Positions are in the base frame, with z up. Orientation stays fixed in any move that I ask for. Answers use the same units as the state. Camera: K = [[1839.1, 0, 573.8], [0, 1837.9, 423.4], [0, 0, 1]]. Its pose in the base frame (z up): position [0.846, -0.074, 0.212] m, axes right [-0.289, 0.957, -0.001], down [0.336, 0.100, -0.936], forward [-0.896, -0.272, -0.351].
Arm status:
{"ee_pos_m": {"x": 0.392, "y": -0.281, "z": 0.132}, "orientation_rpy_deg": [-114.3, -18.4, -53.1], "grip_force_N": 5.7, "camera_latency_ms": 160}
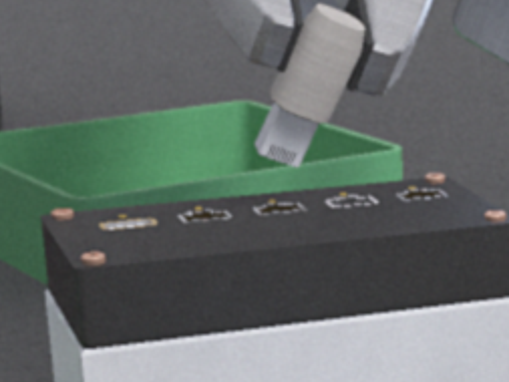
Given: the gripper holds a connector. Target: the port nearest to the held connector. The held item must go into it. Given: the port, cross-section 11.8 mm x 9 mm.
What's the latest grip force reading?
5.7 N
